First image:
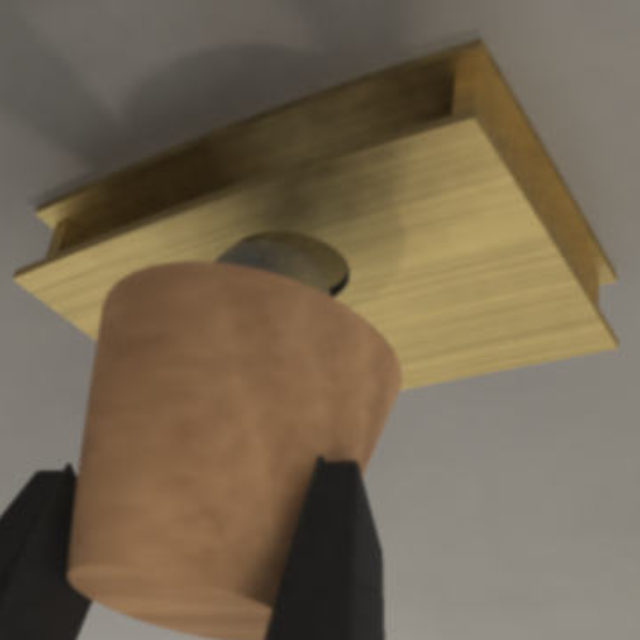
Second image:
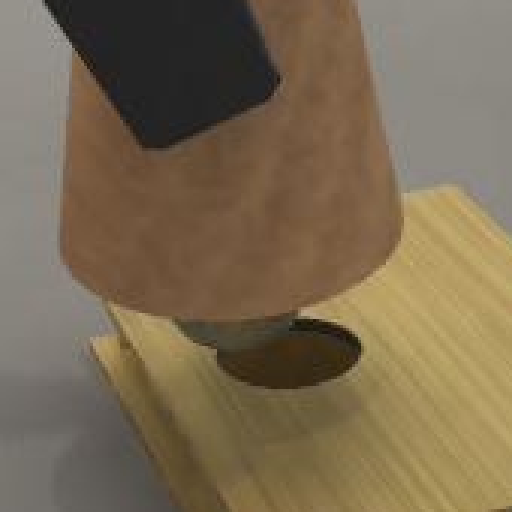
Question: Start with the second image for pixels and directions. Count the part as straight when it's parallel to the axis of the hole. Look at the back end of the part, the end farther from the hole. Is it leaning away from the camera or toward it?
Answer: Toward it

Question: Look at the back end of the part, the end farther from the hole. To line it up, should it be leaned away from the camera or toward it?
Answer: Away

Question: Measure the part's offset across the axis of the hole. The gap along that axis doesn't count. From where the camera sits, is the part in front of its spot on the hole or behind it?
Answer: behind

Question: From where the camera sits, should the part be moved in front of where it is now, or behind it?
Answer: in front

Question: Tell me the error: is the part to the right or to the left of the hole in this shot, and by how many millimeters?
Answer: To the left, 6.2 millimeters

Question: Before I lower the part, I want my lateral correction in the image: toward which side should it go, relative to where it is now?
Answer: The right.

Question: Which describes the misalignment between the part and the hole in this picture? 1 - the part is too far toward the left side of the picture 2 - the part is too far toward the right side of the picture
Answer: 1
